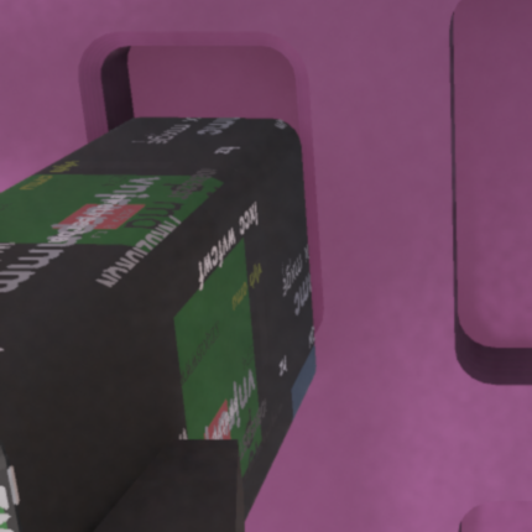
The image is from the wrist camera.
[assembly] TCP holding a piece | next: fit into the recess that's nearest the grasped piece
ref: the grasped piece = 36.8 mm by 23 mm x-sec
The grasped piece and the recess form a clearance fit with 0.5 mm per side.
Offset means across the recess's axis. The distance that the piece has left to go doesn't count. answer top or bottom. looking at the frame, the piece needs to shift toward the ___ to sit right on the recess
top

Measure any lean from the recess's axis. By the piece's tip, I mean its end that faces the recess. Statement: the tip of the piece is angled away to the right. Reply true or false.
true

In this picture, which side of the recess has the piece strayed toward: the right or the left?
It has strayed toward the right.

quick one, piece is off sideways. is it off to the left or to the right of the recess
to the right
